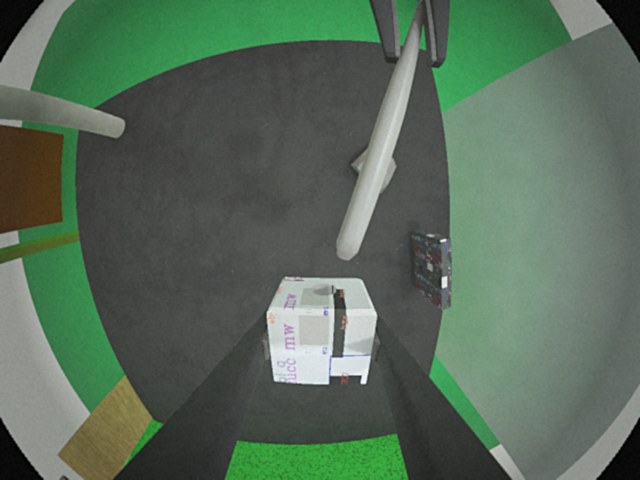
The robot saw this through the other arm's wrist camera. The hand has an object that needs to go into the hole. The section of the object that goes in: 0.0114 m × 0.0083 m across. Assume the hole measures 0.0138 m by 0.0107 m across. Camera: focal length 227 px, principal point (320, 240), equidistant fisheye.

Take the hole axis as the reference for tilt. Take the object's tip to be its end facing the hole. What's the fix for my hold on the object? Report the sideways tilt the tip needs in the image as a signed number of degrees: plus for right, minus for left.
16°
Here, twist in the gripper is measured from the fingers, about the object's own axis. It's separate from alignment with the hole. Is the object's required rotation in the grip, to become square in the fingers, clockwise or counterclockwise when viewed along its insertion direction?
Clockwise
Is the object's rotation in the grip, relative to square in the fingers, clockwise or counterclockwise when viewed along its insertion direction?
Counterclockwise
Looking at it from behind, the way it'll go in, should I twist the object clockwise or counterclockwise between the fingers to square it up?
clockwise
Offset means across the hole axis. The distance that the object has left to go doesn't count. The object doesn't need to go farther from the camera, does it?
Yes, it does.
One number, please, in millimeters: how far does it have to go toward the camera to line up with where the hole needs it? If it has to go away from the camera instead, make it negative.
-11.5 mm
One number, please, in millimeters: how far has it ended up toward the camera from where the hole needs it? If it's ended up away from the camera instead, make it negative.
+11.5 mm
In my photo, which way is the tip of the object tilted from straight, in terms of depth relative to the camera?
Away from the camera
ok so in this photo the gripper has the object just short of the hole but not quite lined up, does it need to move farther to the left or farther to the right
farther to the left
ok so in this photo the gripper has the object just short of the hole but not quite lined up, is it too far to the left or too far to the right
too far to the right
